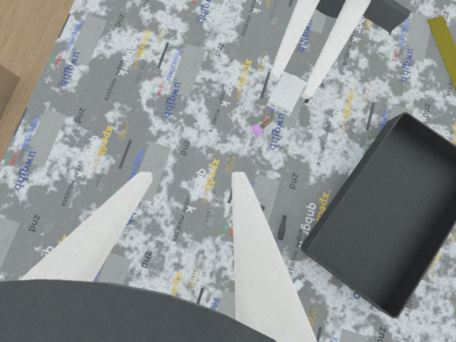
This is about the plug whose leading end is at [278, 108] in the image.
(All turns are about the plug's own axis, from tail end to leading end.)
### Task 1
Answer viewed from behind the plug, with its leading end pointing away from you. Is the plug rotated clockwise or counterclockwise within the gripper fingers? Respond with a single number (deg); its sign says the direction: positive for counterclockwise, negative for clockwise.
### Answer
-10
